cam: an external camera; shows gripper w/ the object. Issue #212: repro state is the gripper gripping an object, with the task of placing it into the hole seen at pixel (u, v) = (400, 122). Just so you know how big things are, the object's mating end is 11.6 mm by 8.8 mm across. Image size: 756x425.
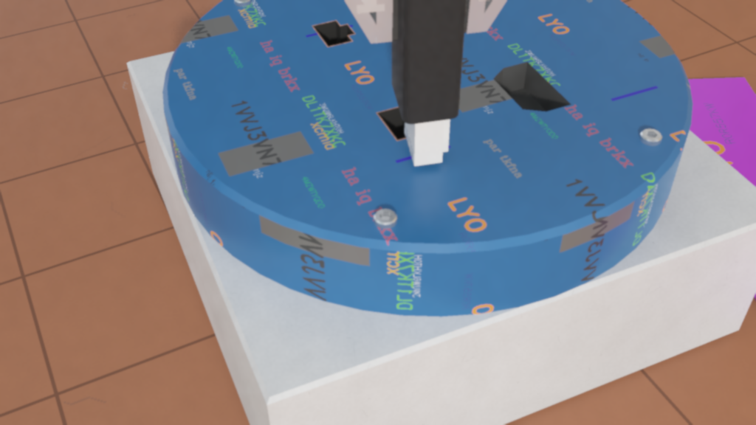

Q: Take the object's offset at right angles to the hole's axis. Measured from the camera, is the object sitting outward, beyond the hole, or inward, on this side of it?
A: Inward
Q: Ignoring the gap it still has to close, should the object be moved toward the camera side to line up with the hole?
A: No
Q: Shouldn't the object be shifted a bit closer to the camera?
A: No
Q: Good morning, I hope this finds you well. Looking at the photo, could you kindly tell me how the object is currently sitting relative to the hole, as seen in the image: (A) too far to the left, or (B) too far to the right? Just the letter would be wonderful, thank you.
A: B
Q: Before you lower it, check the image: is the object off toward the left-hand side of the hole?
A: No
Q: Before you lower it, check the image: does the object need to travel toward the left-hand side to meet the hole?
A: Yes
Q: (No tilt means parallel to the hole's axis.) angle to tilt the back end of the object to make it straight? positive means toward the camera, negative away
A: -5°
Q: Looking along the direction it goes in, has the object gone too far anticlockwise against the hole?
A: No
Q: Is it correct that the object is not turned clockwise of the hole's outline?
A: No
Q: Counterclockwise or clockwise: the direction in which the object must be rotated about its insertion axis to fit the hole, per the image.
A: counterclockwise
